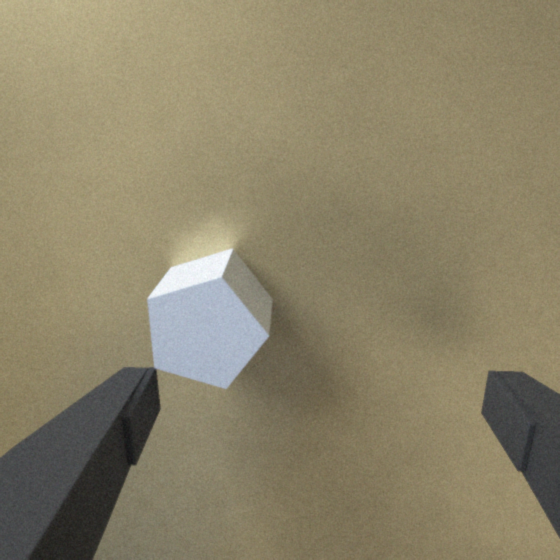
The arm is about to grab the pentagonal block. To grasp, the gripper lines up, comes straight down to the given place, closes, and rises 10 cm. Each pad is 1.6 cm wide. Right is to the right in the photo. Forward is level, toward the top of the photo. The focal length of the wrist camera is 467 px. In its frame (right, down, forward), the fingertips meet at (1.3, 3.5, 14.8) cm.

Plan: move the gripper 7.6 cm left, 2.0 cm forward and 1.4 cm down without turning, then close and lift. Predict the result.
A finger hits the pentagonal block on the way in.

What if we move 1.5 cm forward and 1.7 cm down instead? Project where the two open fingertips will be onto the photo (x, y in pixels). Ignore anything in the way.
(168, 322) and (471, 325)

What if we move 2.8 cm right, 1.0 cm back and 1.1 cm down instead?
(250, 397) and (550, 400)

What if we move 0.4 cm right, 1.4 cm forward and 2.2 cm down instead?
(182, 320) and (475, 322)
